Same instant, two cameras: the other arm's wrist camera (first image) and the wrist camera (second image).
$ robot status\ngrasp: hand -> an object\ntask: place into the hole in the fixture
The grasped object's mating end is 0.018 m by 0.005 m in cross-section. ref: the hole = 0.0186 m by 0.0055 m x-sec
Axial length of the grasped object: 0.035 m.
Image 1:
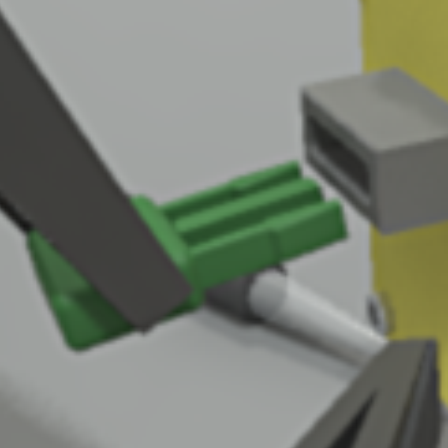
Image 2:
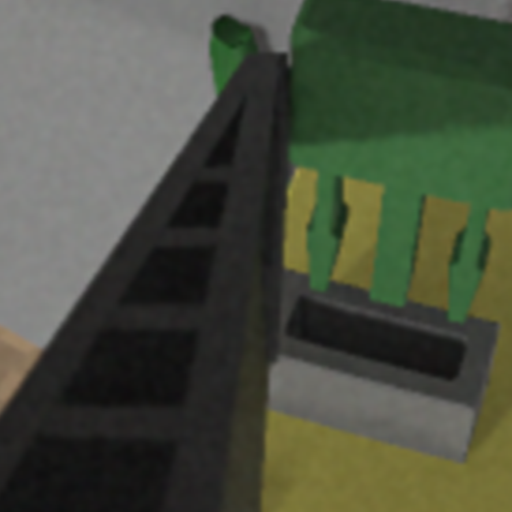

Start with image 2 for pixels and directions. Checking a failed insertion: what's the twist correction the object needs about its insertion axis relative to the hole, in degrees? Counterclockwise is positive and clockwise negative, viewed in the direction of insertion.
-3°
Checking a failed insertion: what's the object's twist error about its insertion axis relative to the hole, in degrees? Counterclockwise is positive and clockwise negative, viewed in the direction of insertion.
3°
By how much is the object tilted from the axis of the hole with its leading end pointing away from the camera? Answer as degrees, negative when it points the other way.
-6
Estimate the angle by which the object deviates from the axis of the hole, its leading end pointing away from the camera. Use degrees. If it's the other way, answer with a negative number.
-6
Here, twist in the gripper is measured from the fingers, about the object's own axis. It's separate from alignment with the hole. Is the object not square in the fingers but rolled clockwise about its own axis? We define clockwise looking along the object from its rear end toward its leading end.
yes
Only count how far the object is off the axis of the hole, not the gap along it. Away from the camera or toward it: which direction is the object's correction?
Toward the camera.
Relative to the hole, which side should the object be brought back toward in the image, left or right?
Left
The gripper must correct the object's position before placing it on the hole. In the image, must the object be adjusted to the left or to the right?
To the left
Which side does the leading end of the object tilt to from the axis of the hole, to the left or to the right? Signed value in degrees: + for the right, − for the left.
-3
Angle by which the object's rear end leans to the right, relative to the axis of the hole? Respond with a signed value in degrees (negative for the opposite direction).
3
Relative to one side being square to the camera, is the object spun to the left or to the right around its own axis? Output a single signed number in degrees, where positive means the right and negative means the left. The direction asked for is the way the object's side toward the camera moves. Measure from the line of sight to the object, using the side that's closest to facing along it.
-7
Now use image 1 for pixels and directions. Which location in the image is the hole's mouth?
(337, 158)
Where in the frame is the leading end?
(321, 197)
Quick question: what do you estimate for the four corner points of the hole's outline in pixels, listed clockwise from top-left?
(307, 111), (368, 164), (370, 207), (310, 152)
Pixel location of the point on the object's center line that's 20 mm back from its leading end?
(167, 250)
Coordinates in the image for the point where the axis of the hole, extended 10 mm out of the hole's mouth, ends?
(260, 175)
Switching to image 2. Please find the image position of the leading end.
(391, 287)
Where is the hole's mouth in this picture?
(376, 336)
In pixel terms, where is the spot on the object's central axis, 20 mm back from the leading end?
(410, 156)
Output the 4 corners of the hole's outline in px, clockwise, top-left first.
(299, 291), (470, 336), (456, 382), (282, 335)
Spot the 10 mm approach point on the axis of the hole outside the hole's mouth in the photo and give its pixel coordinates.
(378, 288)
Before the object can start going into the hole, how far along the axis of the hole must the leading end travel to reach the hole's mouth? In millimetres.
2.3 mm
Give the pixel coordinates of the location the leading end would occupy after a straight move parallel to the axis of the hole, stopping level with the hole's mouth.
(391, 298)
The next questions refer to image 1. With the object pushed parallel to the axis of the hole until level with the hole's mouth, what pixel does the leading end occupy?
(339, 193)
